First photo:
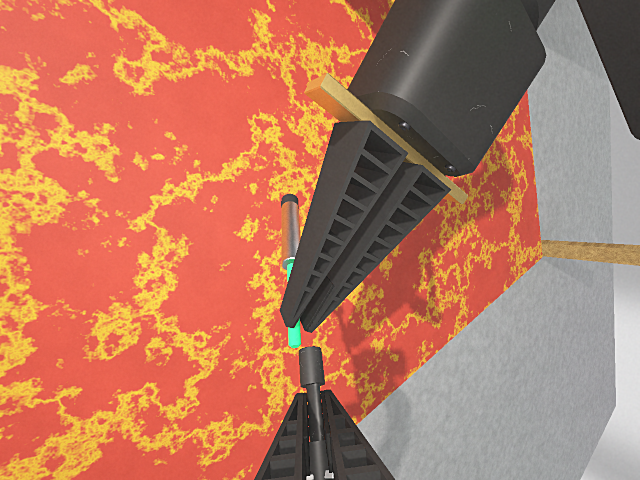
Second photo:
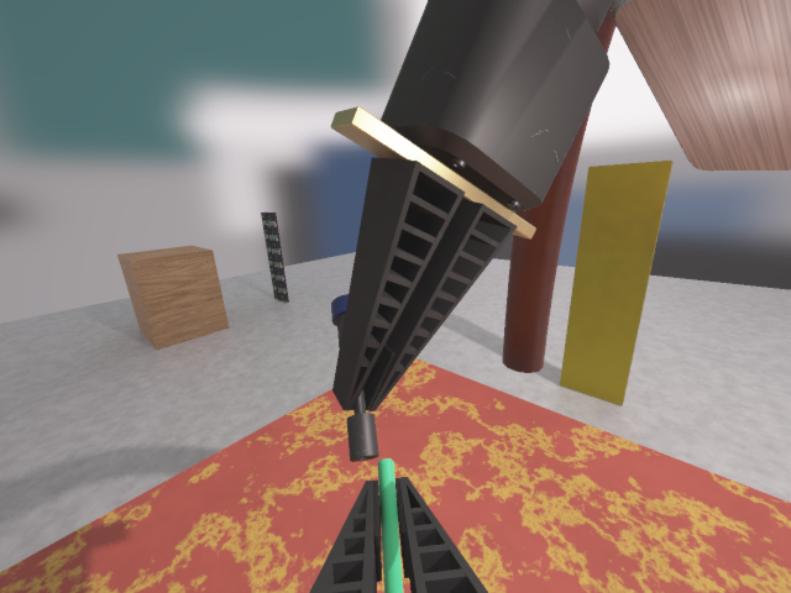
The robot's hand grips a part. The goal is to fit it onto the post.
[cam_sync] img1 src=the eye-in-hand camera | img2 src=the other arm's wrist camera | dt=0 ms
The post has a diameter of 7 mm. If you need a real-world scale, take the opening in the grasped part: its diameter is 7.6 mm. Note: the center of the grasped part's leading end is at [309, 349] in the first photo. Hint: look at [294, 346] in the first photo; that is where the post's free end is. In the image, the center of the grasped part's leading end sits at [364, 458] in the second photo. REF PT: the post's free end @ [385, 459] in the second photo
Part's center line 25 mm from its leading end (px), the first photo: [314, 402]
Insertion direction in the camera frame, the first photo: [-0.10, -0.71, 0.70]
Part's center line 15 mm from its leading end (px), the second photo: [361, 422]
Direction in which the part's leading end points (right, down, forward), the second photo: [0.16, 0.83, -0.53]
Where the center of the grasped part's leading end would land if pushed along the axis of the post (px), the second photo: [364, 461]
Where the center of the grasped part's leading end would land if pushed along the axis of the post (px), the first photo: [309, 348]

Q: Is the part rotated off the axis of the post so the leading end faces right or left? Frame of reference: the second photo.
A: Right

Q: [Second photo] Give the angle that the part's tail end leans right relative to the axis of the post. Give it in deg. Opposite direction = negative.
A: -4

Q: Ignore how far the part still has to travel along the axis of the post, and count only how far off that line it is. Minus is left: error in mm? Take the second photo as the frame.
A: -8.8 mm

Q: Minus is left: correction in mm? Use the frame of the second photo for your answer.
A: 8.8 mm

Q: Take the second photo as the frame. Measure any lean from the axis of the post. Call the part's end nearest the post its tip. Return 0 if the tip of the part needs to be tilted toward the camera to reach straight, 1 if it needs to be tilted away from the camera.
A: 1
